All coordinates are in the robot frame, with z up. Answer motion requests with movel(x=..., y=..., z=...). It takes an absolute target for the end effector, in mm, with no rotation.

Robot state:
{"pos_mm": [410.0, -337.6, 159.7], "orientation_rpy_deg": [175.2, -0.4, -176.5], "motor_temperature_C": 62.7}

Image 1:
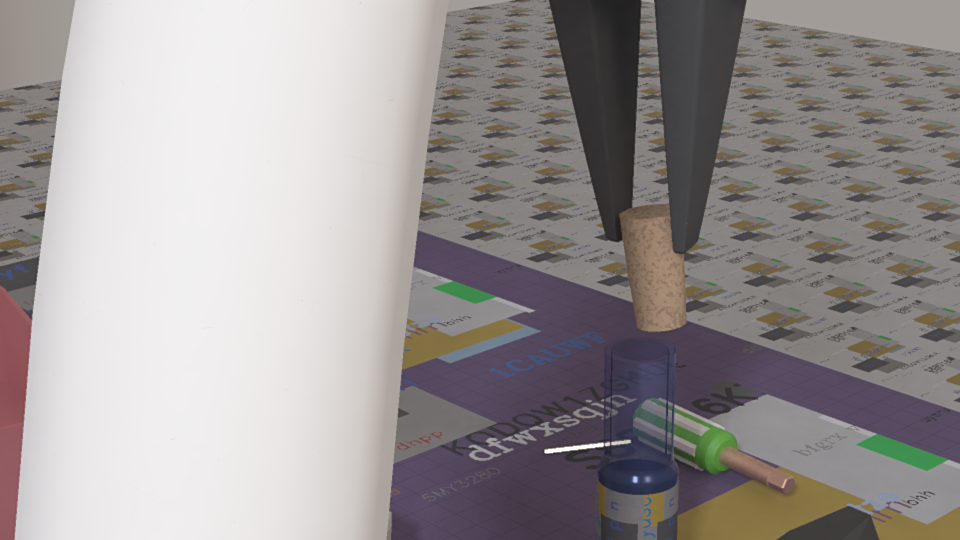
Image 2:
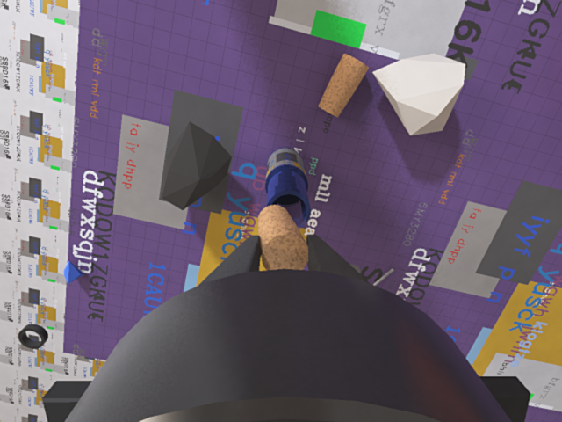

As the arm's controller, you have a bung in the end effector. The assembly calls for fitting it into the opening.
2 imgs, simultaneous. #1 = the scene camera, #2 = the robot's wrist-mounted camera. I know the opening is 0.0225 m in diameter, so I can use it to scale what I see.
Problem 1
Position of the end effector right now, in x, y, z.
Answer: [410.0, -337.6, 159.7]
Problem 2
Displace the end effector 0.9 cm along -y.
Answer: movel(x=410.0, y=-346.6, z=159.7)
